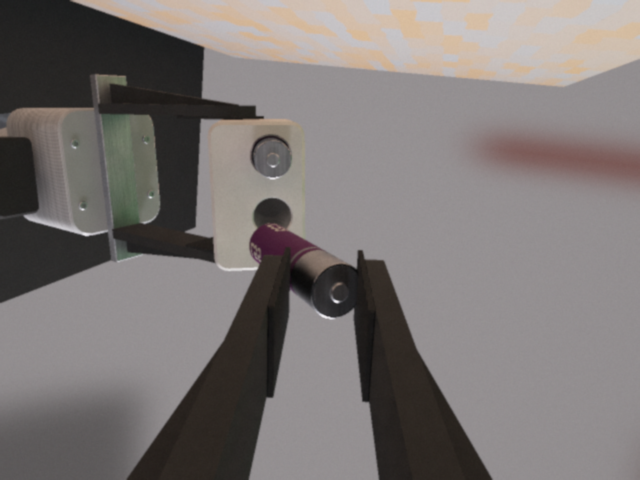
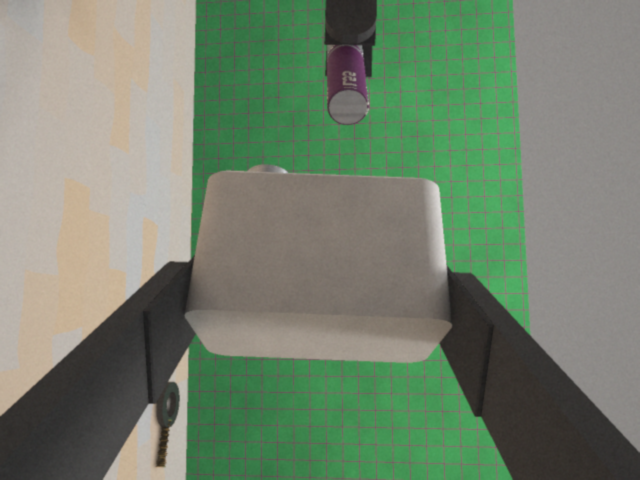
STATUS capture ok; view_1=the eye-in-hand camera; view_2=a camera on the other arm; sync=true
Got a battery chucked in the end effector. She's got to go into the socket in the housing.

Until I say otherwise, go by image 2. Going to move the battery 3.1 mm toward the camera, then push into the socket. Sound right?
No. That move goes the wrong way. Tilt the battery's rear end 2° right and 17° toward the camera, pivoting on its tip. Shift the battery 3.1 mm away from the camera. Then slide it straight in.
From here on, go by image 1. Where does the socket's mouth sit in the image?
x=272, y=216
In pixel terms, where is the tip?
x=269, y=244
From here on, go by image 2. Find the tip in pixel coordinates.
x=348, y=107
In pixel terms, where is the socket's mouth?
x=347, y=220
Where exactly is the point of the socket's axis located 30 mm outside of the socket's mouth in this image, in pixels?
x=347, y=143
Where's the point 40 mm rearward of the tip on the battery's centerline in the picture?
x=344, y=56
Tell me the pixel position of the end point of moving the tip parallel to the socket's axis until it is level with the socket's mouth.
x=346, y=215
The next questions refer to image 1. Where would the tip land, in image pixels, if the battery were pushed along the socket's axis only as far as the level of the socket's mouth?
x=265, y=216
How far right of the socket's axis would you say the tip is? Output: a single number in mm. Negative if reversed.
-3.1
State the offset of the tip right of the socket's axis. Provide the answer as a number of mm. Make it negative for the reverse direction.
-3.1
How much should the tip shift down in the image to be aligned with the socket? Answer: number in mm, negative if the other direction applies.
0.3
